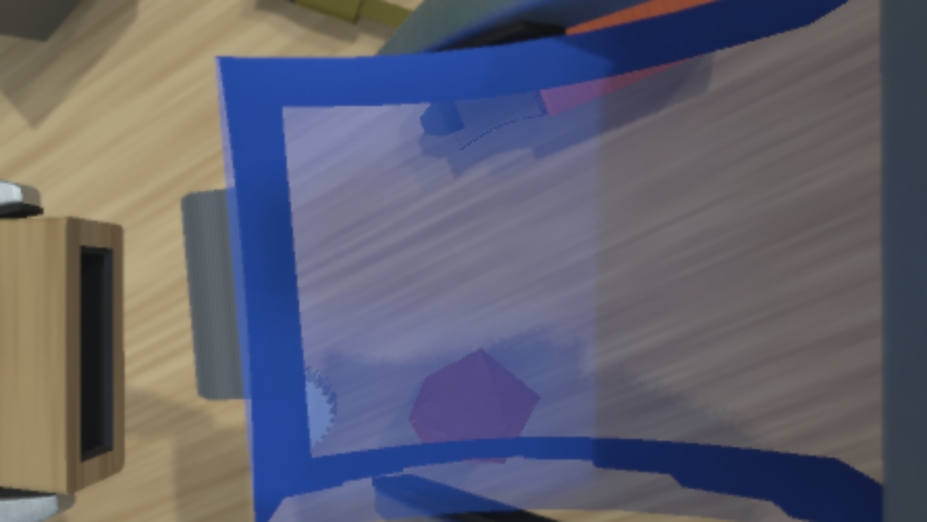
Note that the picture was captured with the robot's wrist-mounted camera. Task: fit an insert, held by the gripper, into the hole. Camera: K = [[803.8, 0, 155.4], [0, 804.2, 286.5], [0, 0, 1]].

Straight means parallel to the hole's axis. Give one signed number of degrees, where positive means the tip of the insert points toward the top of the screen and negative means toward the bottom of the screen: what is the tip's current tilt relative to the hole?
-4

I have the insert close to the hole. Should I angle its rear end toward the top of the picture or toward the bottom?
Bottom

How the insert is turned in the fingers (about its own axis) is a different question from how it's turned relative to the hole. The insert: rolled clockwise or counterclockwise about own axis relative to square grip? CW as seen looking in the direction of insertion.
Counterclockwise

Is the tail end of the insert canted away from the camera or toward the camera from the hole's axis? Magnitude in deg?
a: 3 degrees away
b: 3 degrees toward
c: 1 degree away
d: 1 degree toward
a

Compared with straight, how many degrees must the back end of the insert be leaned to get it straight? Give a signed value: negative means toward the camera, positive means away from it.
-3°

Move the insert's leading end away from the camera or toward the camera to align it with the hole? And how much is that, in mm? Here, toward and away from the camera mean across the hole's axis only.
Toward, 2.4 mm

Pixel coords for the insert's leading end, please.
(197, 295)

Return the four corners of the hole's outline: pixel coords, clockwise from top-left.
(83, 252), (109, 254), (110, 444), (83, 455)

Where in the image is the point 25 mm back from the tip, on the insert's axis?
(371, 282)

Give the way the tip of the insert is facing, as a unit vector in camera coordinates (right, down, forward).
[-0.93, 0.07, 0.35]

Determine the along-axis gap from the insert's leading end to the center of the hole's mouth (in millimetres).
15.2 mm

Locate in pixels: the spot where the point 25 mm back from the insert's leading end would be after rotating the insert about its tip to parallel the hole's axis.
(371, 295)

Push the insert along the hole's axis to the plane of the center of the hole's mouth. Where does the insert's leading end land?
(105, 295)

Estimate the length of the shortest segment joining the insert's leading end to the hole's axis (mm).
8.9 mm
